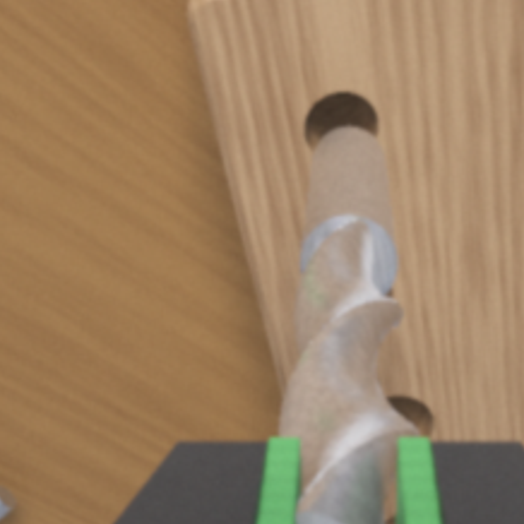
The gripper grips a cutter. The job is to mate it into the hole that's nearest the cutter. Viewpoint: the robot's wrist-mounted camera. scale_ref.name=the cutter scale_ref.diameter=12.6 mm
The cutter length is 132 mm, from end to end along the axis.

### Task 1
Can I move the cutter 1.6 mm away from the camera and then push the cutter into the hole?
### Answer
Not yet. Swing the cutter's rear end 4 degrees right and 17 degrees away from the camera, pivoting on its leading end. Then make that move, and slide it straight in.
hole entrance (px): (341, 128)
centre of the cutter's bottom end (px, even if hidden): (348, 162)
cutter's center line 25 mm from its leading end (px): (348, 199)
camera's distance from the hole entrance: 22.0 cm
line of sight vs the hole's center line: 27 degrees
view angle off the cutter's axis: 12 degrees

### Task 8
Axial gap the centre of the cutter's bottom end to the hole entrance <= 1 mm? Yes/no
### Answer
no
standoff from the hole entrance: 15.8 mm
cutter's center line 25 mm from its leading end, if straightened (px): (370, 239)
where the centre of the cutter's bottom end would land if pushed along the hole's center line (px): (337, 121)
